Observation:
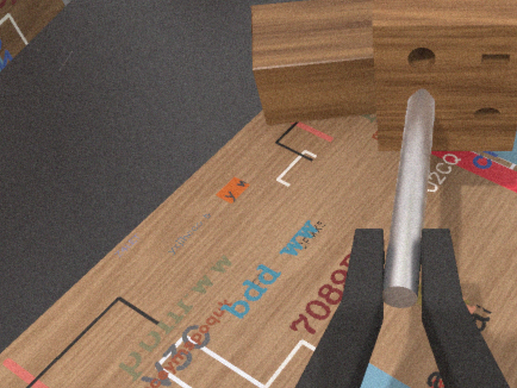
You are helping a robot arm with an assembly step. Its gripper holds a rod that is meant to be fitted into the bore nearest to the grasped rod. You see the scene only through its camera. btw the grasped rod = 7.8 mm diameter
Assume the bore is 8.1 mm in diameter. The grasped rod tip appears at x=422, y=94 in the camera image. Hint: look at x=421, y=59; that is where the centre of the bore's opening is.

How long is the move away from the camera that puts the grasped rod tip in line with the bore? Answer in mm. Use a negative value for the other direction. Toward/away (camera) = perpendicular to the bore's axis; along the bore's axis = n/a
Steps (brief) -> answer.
Tip at x=422, y=94, bore at x=421, y=59
Gap along the axis ≈ 11.5 mm
Pushed straight in, it lands at x=421, y=67
Its miss has a component of 8.0 px farther from the camera
Scale that way ≈ 2.79 px/mm
Offset = 8.0 / 2.79 = 2.9 mm
Answer: -2.9
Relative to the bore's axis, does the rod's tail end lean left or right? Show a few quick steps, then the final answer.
Tip at x=422, y=94
50 mm back along its center line: x=407, y=223
If it were straight, that would be at x=426, y=238
The difference has a component of 17.9 px left
At about 4.27 px/mm, that's 17.9 / 4.27 = 4.2 mm
Its tail end leans asin(4.2 / 50) = 5° that way, so its tip points right
Answer: left
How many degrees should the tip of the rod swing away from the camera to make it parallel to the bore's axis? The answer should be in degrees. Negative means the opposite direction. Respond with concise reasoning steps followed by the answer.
Tip at x=422, y=94
50 mm back along its center line: x=407, y=223
If it were straight, that would be at x=426, y=238
The difference has a component of 14.0 px closer to the camera
At about 2.48 px/mm, that's 14.0 / 2.48 = 5.6 mm
Its tail end leans asin(5.6 / 50) = 6° that way, so its tip points farther from the camera
Answer: -6
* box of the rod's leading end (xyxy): [416, 88, 428, 99]
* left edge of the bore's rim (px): x=407, y=59
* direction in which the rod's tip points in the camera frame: [0.09, -0.77, 0.64]
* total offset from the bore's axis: 2.9 mm
